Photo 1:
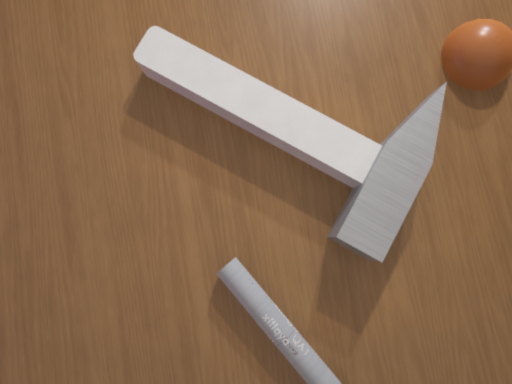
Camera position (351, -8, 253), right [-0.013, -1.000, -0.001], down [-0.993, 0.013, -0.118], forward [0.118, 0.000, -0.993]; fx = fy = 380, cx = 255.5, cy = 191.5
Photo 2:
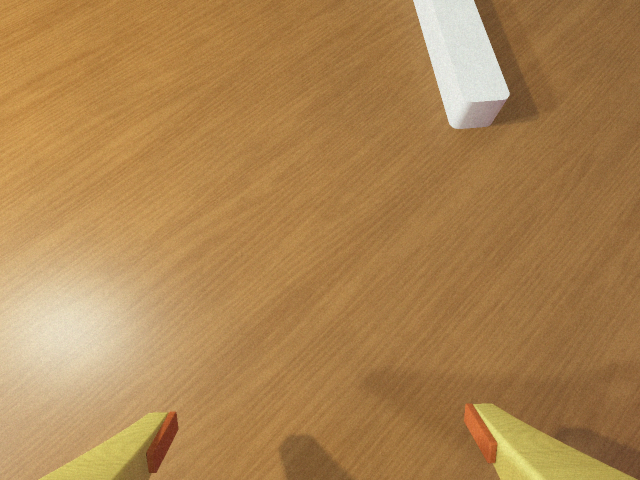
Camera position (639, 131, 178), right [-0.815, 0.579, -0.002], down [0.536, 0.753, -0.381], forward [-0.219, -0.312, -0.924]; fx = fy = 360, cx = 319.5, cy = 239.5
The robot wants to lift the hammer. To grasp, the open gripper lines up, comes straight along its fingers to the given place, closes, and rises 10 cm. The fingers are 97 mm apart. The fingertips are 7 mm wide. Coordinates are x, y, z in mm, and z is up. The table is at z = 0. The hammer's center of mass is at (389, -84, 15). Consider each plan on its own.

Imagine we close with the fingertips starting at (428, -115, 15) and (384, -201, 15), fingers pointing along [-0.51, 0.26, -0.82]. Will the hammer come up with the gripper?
No

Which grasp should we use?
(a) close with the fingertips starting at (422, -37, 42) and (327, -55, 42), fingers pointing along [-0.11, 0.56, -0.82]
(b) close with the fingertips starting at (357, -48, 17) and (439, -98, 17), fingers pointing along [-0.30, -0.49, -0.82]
(b)
